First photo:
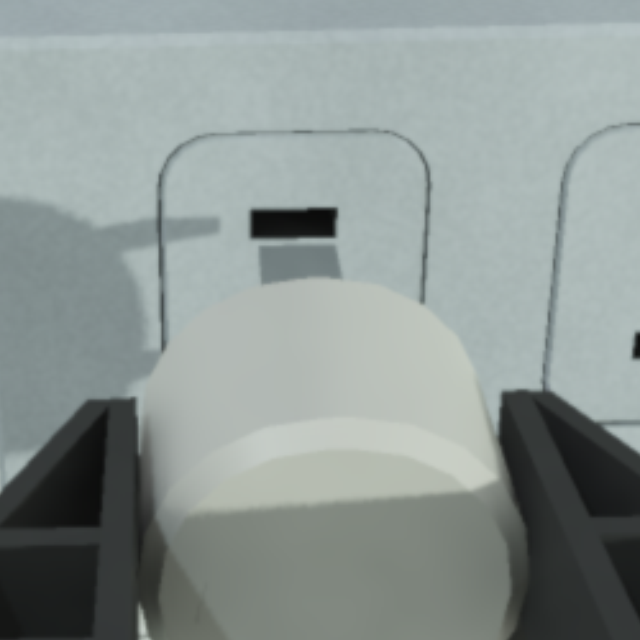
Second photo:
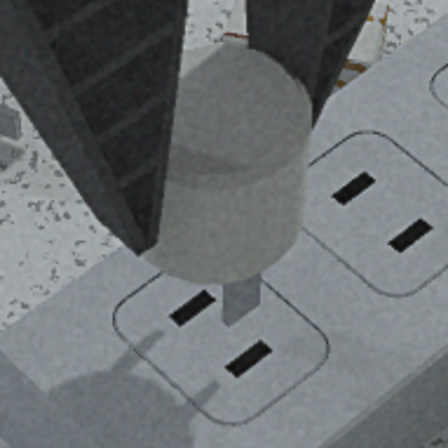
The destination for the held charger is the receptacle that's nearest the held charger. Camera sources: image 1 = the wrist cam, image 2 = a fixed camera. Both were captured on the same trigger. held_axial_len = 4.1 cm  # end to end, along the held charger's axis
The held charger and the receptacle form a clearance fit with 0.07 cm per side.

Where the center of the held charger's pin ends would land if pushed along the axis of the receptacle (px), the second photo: (210, 327)
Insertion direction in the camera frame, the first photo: [-0.01, -0.54, 0.84]
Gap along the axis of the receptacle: 10.0 mm
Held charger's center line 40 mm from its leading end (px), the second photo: (217, 112)
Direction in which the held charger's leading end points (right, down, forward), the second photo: [-0.01, 0.56, 0.83]
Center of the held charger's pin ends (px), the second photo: (211, 288)
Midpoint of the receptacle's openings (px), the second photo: (220, 333)
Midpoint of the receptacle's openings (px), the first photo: (292, 289)
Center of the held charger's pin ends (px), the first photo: (295, 321)
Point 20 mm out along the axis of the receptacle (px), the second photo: (223, 253)
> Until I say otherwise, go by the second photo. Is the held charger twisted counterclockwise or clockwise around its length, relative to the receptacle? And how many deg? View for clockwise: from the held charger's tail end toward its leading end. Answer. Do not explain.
0°
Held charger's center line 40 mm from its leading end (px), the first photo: (333, 587)
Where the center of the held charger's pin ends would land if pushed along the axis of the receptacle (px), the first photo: (288, 271)
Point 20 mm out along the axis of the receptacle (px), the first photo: (307, 395)
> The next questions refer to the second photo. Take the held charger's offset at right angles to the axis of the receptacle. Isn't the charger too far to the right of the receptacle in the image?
No
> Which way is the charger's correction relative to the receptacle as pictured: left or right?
Right
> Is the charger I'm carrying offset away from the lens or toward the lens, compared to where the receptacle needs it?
It's offset away from the lens.
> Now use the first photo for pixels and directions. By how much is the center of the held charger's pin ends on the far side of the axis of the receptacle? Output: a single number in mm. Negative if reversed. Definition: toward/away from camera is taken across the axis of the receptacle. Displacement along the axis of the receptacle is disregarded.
-1.8
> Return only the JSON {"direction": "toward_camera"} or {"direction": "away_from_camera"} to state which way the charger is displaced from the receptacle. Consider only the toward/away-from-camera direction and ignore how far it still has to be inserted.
{"direction": "toward_camera"}
